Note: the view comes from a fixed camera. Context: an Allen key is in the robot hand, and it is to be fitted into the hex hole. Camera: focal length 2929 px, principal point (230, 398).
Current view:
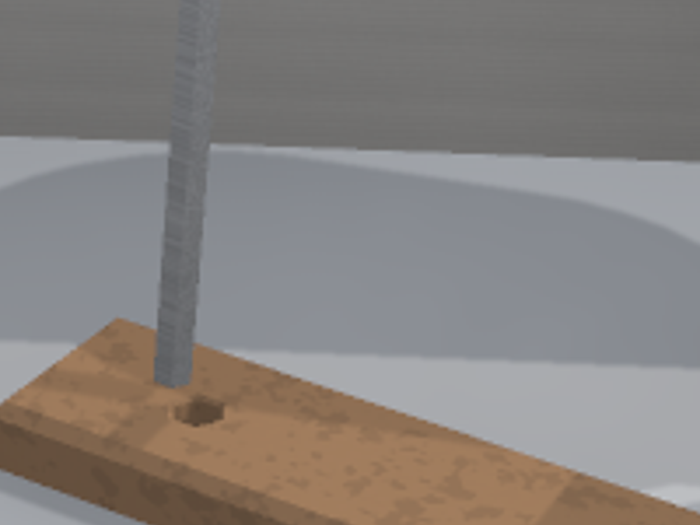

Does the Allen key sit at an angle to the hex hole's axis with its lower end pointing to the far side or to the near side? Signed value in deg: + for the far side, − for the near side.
2
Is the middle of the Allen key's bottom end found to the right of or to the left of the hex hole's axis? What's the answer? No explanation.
Left
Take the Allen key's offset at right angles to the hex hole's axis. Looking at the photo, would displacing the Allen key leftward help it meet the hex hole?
No
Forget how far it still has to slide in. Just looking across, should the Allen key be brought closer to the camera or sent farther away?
closer
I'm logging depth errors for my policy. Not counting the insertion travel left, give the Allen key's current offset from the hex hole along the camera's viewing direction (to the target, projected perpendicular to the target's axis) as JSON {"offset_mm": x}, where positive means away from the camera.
{"offset_mm": 2}
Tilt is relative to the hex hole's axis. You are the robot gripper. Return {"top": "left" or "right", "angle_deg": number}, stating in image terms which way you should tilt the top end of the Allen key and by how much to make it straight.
{"top": "left", "angle_deg": 3}
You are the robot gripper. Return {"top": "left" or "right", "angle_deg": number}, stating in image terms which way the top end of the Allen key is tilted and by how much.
{"top": "right", "angle_deg": 3}
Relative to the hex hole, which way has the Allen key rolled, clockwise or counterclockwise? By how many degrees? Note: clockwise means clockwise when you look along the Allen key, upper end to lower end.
Unclear from this view: somewhere between 17° clockwise and 19° counterclockwise. I'd look again from closer, or from another side.
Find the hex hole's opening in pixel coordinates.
(196, 410)
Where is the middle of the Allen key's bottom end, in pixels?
(172, 378)
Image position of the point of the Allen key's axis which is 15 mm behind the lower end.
(186, 192)
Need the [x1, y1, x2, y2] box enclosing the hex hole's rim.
[172, 397, 220, 423]
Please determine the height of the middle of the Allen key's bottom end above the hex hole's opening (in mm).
2
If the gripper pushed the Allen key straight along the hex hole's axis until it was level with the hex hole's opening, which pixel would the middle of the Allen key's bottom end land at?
(172, 397)
